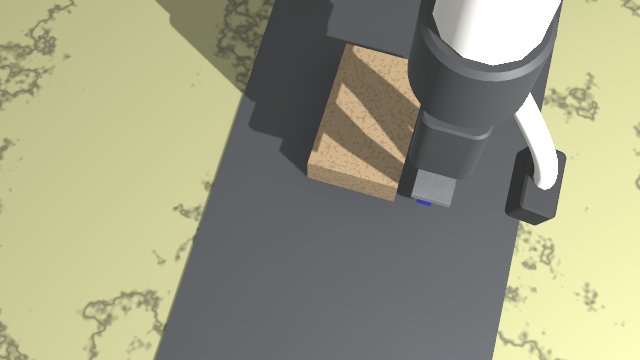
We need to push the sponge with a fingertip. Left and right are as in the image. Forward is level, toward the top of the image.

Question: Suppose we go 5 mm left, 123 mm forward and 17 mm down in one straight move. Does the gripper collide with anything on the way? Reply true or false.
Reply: true
